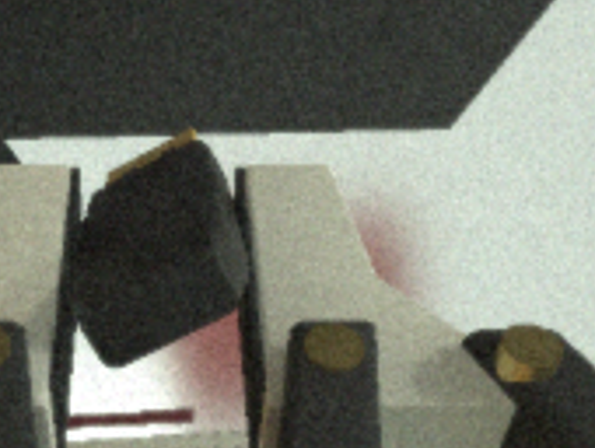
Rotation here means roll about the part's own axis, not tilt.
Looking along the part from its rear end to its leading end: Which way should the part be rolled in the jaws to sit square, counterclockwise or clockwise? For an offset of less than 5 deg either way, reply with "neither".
Clockwise

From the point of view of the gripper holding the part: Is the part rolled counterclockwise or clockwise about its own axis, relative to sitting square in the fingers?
Counterclockwise

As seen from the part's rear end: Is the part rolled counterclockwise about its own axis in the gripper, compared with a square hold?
Yes

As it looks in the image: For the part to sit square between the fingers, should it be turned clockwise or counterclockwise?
Clockwise
